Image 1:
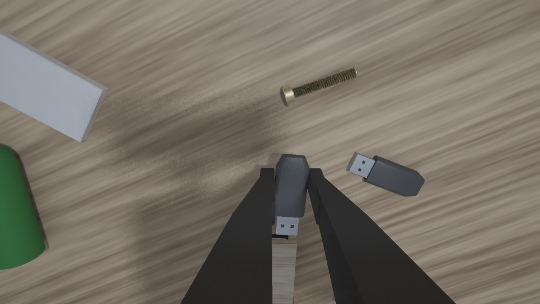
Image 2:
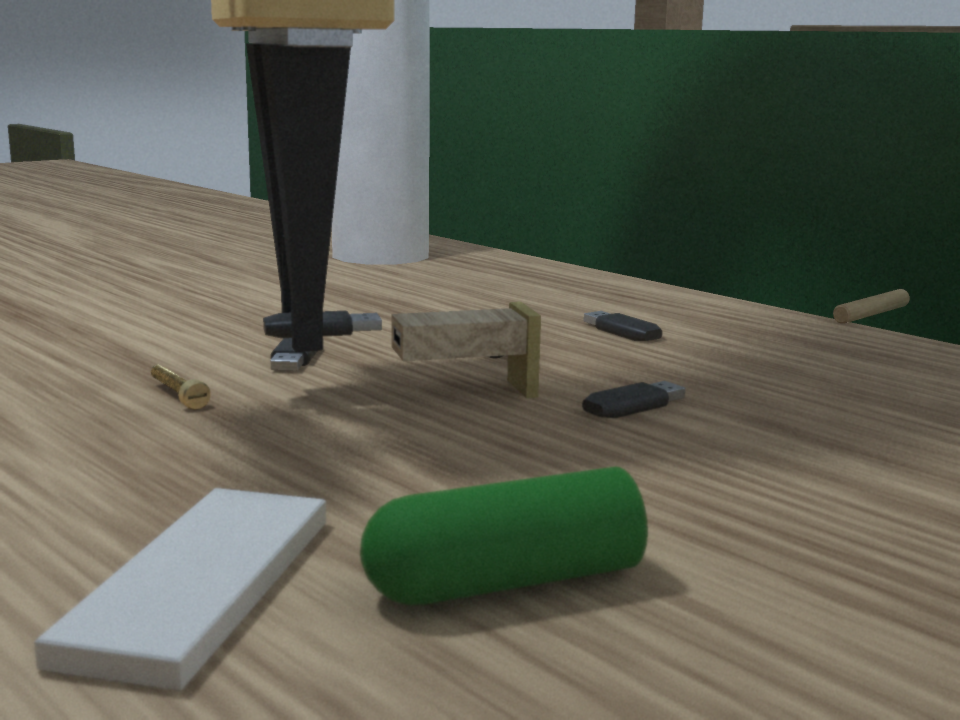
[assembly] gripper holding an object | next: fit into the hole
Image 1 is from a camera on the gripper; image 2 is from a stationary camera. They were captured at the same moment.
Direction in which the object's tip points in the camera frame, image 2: [0.97, -0.05, 0.24]
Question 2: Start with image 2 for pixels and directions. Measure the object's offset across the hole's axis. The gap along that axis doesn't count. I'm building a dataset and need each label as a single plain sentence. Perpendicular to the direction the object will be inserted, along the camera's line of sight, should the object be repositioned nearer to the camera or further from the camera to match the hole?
It should be repositioned nearer to the camera.
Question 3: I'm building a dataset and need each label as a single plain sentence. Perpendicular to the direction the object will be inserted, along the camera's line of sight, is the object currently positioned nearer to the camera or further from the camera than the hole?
It is positioned further from the camera.
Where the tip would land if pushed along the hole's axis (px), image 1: x=285, y=242
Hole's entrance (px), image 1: x=277, y=236
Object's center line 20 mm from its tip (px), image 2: x=329, y=323
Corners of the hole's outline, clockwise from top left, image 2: x=393, y=327, x=400, y=335, x=400, y=347, x=394, y=339
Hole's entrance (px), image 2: x=397, y=337
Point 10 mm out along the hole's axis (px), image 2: x=372, y=338
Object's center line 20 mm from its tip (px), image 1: x=289, y=200
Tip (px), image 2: x=379, y=321
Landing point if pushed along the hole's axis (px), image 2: x=394, y=320
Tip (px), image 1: x=286, y=233
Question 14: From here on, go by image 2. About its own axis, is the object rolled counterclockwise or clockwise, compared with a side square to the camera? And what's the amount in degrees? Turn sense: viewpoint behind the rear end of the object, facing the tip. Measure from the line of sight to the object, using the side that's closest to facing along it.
14° clockwise
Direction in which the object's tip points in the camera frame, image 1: [-0.07, 0.95, 0.31]
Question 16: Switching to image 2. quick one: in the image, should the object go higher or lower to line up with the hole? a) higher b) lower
b
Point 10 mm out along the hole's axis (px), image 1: x=278, y=221
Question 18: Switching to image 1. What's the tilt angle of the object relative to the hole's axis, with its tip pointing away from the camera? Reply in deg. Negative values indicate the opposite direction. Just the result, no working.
0
